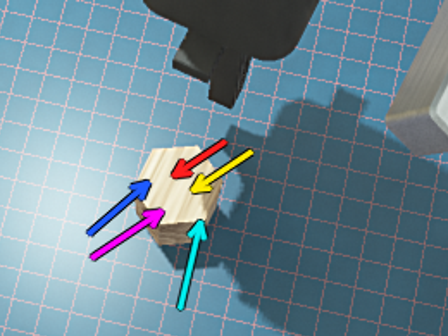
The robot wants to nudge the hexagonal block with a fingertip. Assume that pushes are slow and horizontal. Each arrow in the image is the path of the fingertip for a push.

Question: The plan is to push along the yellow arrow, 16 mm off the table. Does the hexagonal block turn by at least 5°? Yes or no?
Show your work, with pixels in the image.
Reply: The push goes from (250, 152) to (193, 190).
In the image, it goes mostly left.
The center of mass is at (177, 198).
The push's line passes through the center of mass.
Pushing left, through the center of mass, slides it with almost no turn.
Answer: No
